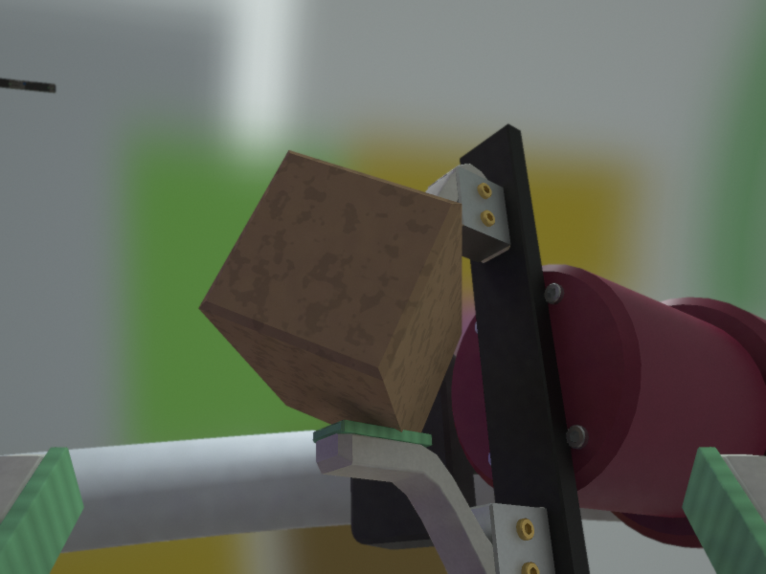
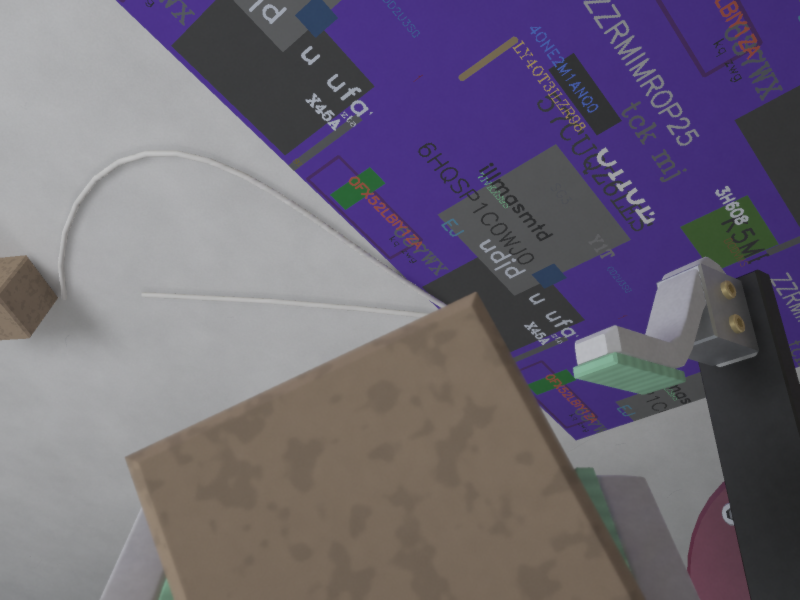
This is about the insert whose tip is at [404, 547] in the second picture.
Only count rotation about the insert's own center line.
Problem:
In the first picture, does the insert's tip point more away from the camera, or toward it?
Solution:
Toward
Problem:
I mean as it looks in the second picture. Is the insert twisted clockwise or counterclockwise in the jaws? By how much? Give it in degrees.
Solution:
Counterclockwise, 26°
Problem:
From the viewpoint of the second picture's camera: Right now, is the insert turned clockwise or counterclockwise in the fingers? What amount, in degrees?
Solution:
Counterclockwise, 26°
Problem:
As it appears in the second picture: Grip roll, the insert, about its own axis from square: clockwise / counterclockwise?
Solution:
Counterclockwise
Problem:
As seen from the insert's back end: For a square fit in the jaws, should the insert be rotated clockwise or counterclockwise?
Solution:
Clockwise
